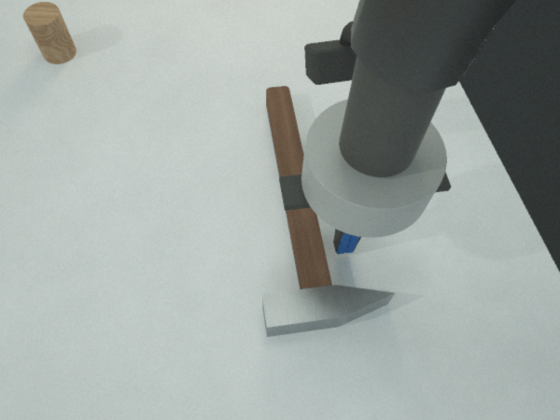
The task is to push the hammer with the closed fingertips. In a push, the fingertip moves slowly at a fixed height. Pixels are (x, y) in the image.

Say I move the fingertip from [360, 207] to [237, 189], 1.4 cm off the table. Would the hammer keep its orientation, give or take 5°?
No.
